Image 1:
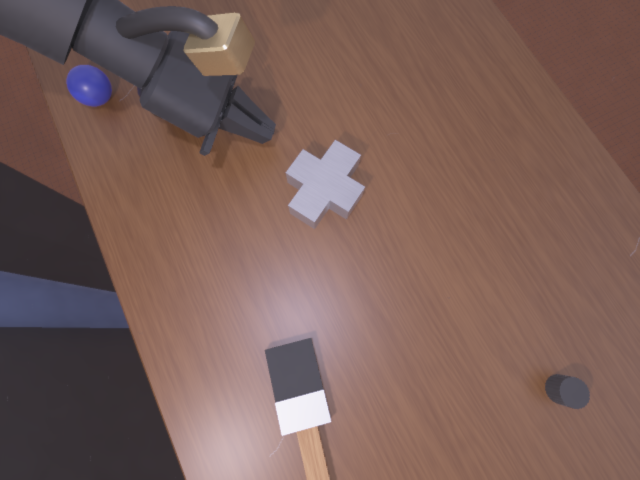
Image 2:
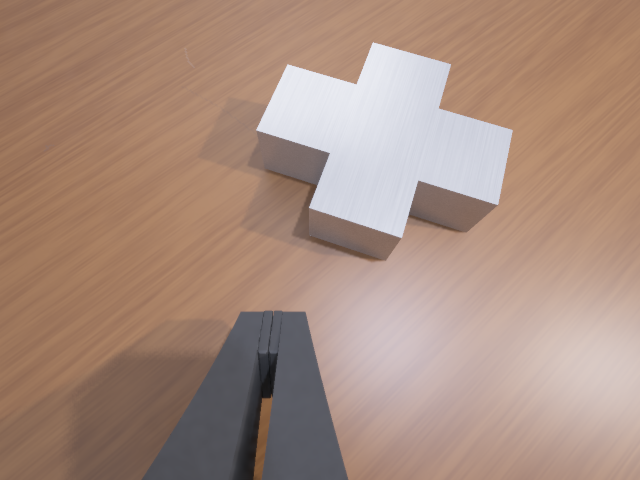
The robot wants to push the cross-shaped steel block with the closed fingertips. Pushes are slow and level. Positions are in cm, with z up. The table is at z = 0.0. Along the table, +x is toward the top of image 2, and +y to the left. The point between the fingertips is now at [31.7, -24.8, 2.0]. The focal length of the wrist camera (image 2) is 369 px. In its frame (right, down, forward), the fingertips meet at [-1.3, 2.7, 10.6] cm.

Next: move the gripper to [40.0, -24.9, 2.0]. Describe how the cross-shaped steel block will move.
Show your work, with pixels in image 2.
The push goes from [274, 333] to [288, 97].
In image 2, it goes mostly up.
The center of mass is at [379, 150]. Projected to the push's height, it's at [383, 138].
The push's line passes left of the center of mass.
Pushing up, left of the center of mass, turns it clockwise.
Answer: It slides, and turns clockwise by about 20° (seen from above).

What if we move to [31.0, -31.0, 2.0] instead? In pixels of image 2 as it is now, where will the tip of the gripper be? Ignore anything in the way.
[491, 358]

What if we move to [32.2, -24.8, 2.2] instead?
[277, 313]
